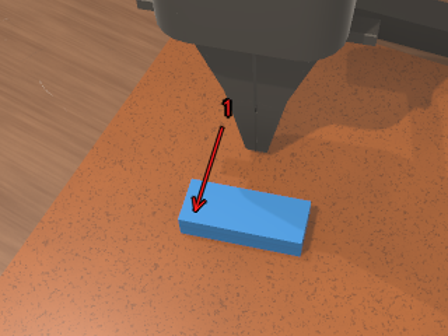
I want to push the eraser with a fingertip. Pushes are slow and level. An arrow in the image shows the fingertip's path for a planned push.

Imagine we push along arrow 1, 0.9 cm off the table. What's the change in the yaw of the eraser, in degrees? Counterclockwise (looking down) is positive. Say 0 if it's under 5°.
25
